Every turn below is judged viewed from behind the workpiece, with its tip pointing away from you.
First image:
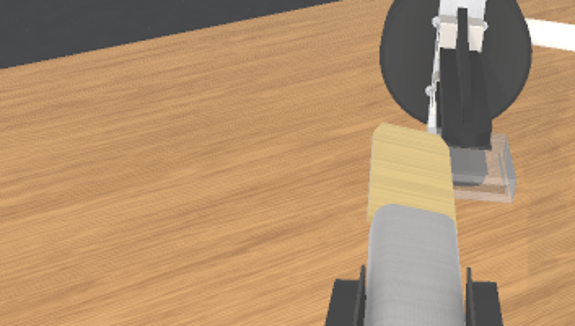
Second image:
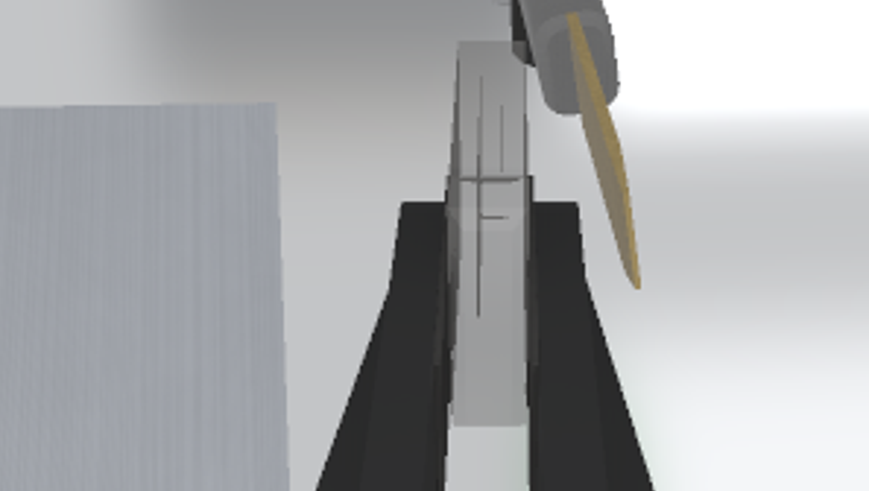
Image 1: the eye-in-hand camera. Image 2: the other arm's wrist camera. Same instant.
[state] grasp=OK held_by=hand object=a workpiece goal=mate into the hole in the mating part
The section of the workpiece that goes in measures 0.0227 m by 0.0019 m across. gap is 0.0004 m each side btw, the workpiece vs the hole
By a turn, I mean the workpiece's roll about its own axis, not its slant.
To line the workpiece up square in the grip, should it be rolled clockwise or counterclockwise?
counterclockwise
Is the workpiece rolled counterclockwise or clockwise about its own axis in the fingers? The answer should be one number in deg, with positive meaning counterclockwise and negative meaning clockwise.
-14
